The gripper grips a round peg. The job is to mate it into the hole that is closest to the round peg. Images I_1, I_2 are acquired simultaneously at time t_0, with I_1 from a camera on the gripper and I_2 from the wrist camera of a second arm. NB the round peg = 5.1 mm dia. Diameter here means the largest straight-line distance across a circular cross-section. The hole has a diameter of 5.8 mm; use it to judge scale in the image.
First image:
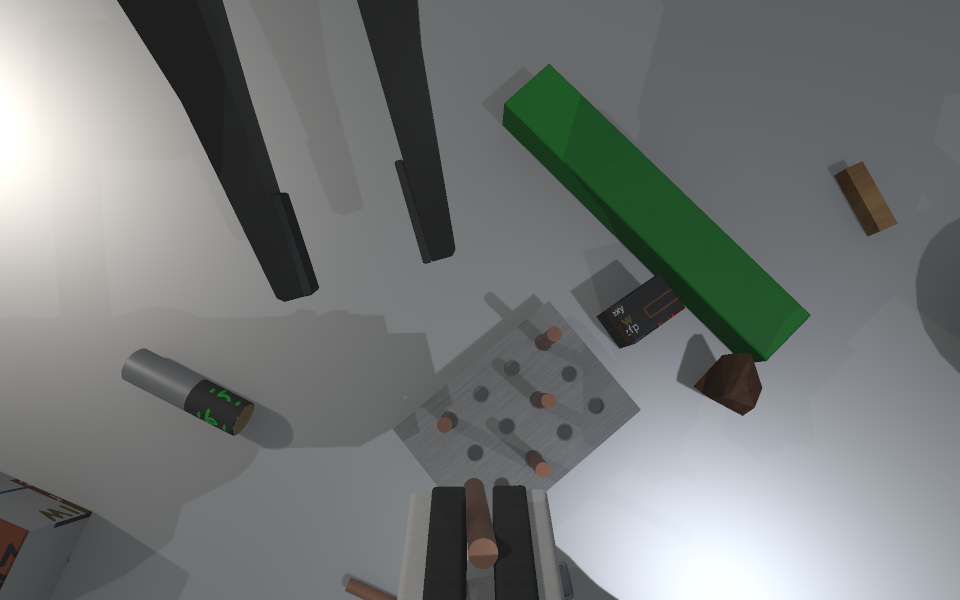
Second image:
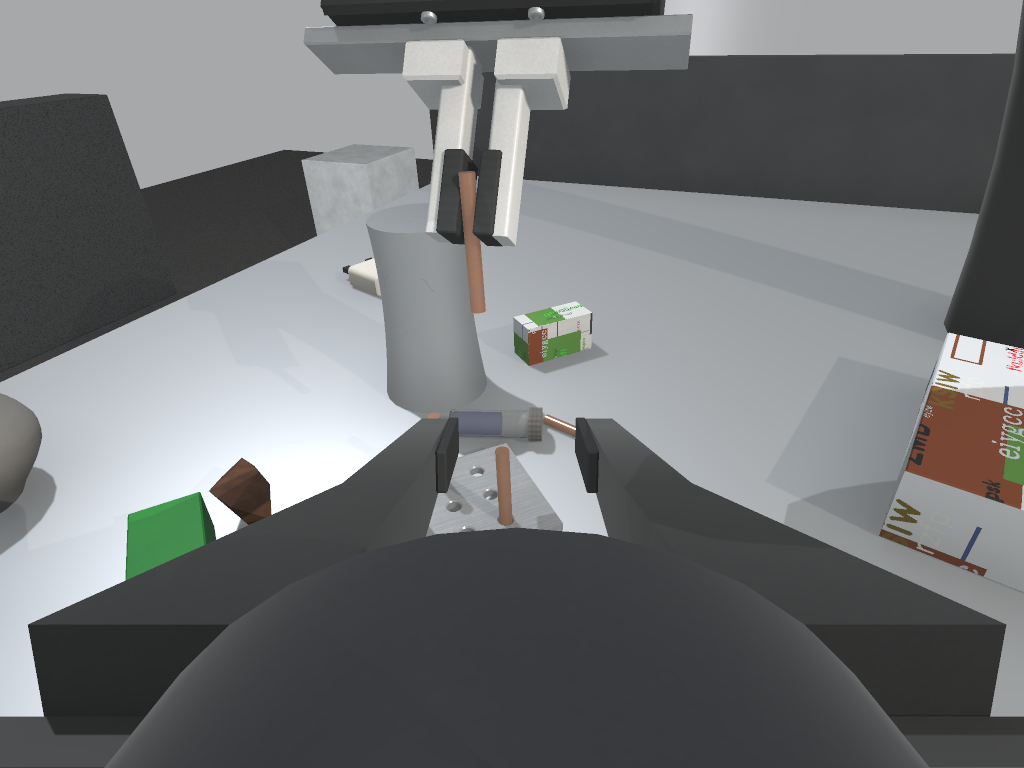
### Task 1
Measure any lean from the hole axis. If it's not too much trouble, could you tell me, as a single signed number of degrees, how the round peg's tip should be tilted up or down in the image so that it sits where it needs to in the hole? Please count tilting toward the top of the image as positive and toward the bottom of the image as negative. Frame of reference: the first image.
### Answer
-5°
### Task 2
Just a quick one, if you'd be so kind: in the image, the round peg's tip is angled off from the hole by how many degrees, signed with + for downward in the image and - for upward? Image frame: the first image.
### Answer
-5°
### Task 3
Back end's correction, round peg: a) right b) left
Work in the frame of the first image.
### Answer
b
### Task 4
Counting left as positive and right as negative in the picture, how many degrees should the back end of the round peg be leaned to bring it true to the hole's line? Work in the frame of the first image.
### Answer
2°
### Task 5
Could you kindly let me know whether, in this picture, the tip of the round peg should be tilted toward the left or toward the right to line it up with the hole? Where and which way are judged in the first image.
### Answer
The tip should be tilted toward the right.
